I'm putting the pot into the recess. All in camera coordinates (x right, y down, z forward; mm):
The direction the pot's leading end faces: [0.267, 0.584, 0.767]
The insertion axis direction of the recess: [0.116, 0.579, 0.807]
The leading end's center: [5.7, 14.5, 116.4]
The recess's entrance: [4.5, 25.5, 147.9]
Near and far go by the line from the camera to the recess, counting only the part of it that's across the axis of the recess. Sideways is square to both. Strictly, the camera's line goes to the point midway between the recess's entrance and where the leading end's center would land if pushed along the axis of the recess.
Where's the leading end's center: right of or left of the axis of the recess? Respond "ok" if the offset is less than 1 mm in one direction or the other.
right
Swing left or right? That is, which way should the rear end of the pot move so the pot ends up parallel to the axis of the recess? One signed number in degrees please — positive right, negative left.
9
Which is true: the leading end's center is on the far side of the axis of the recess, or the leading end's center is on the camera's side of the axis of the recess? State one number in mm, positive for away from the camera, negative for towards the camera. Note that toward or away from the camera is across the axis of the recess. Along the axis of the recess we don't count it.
-10.0
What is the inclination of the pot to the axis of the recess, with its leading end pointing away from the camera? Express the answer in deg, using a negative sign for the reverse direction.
-3
